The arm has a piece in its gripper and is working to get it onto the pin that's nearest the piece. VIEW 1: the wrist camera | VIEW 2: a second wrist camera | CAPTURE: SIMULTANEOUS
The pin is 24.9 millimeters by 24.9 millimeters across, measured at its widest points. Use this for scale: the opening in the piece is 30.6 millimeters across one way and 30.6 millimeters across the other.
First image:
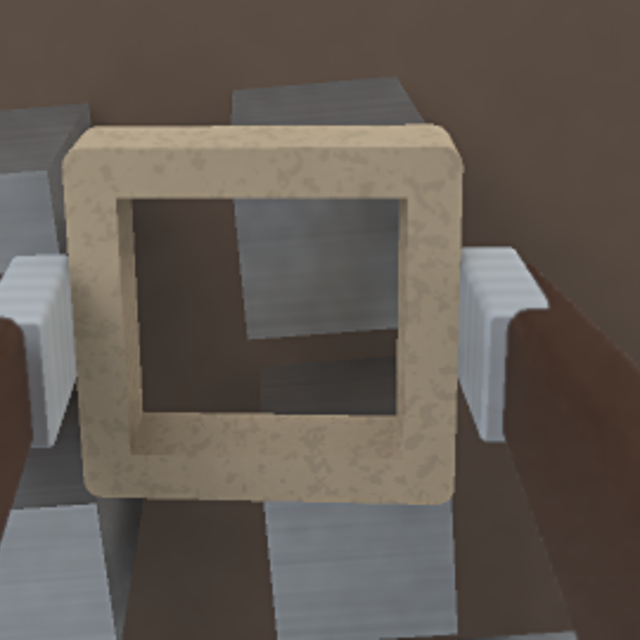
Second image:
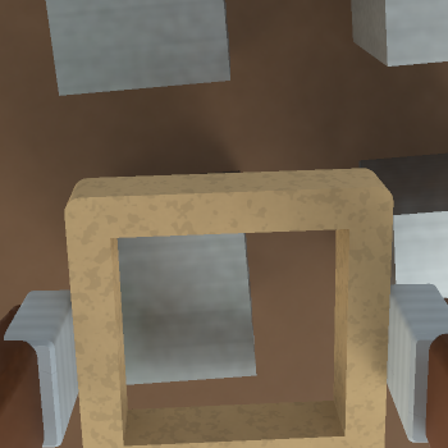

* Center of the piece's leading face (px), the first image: [266, 296]
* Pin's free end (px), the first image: [338, 241]
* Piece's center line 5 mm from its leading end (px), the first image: [264, 316]
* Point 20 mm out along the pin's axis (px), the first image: [356, 320]
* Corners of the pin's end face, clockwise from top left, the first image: [229, 154], [434, 137], [443, 324], [247, 339]
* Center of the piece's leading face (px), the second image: [228, 311]
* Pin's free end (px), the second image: [169, 309]
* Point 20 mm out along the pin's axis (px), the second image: [158, 379]
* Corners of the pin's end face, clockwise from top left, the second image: [79, 240], [243, 227], [256, 375], [100, 386]
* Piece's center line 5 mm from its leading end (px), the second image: [231, 328]
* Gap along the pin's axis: 7.7 mm
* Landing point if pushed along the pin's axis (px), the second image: [228, 288]
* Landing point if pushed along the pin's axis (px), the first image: [264, 267]

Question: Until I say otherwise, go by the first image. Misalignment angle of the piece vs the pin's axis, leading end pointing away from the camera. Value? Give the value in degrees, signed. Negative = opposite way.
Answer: 1

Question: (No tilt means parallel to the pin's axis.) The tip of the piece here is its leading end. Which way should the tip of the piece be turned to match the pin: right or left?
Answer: Left

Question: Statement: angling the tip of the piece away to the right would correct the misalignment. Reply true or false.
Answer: false

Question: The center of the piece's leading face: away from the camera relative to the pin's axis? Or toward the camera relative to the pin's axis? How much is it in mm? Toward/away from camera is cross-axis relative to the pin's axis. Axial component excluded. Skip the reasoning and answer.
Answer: Away, 2.4 mm

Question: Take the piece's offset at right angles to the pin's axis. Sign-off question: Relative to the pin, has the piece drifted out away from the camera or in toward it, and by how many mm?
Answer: Out away from the camera, 2.4 mm

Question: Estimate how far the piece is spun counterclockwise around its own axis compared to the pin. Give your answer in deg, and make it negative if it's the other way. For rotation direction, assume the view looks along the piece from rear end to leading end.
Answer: -4

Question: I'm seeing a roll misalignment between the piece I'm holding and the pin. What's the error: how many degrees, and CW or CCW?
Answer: 4° CW
